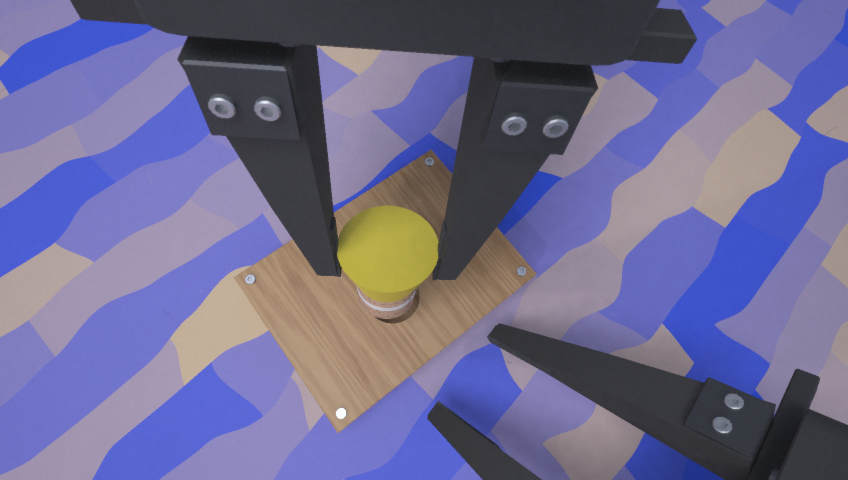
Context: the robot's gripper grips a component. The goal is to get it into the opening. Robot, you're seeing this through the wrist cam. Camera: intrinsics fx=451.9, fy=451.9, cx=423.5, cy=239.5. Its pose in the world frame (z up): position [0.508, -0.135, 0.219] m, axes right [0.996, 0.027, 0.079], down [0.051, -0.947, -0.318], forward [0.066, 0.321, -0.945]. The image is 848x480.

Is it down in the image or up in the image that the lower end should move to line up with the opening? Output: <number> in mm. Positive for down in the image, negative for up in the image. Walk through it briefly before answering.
Lower end at [386, 296], opening at [392, 296]
Gap along the axis ≈ 19.8 mm
Pushed straight in, it lands at [386, 305]
Its miss has a component of 9.5 px down in the image
Scale that way ≈ 2.22 px/mm
Offset = 9.5 / 2.22 = 4.3 mm
So: -4.3
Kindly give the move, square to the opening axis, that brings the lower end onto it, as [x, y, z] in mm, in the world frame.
[2.6, 4.4, 0.0]
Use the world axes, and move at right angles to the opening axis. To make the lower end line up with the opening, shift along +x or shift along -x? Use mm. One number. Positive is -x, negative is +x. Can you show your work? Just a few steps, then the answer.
Move right ≈ 2.7 mm, along [1.00, 0.03, 0.00]
Move down in the image ≈ -4.3 mm, along [0.03, -1.00, 0.00]
x: 2.7 × 1.0 + -4.3 × 0.03 = 2.6 mm
So: -2.6
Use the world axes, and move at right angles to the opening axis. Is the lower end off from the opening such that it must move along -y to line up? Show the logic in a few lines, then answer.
Move right ≈ 2.7 mm, along [1.00, 0.03, 0.00]
Move down in the image ≈ -4.3 mm, along [0.03, -1.00, 0.00]
y: 2.7 × 0.03 + -4.3 × -1.0 = 4.4 mm
So: no
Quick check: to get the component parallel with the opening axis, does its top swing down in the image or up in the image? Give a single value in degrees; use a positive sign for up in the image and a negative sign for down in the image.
-14
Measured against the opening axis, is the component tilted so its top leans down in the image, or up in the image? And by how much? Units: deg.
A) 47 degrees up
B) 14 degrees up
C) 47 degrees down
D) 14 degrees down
B
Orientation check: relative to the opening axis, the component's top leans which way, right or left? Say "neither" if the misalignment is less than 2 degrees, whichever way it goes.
neither
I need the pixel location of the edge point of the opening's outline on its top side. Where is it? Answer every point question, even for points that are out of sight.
[393, 270]
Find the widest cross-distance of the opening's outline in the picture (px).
54 px
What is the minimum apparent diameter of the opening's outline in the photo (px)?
53 px
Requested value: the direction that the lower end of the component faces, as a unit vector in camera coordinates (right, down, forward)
[-0.09, 0.54, 0.84]
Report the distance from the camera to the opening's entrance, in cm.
20.5 cm
